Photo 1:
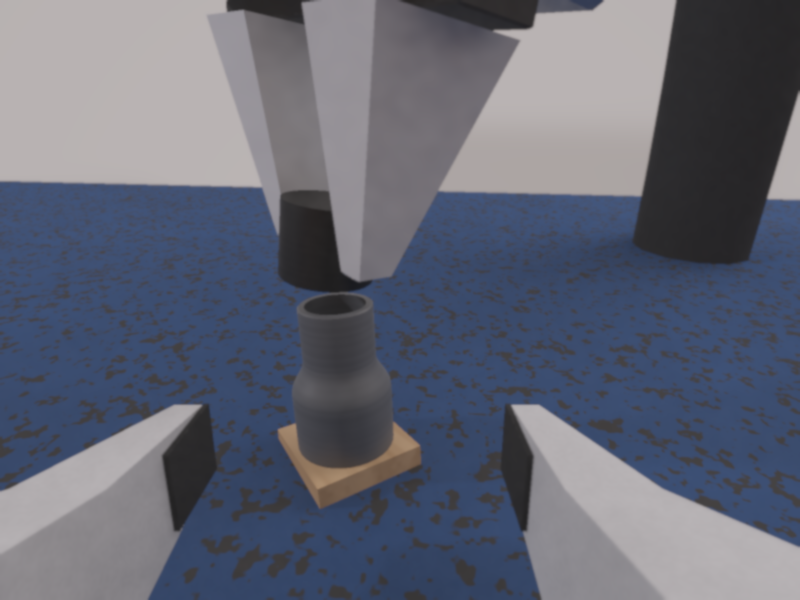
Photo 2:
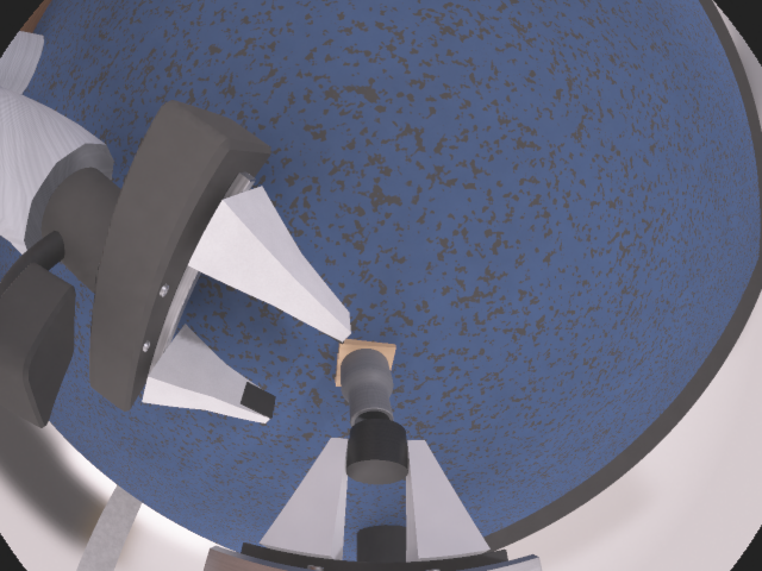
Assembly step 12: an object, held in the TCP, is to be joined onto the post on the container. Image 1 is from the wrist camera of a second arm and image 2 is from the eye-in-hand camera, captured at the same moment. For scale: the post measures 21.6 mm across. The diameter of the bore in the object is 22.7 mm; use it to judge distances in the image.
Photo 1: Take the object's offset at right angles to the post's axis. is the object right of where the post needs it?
no

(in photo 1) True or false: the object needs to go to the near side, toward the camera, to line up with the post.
True

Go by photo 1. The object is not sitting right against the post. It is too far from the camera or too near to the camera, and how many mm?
Too far from the camera, by 1 mm.

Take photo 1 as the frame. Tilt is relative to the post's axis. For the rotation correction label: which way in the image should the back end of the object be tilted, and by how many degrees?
Left, 8.5°

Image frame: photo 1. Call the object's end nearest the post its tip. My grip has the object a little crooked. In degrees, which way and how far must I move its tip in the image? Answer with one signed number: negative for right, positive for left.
-8.5°

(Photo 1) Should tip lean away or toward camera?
toward
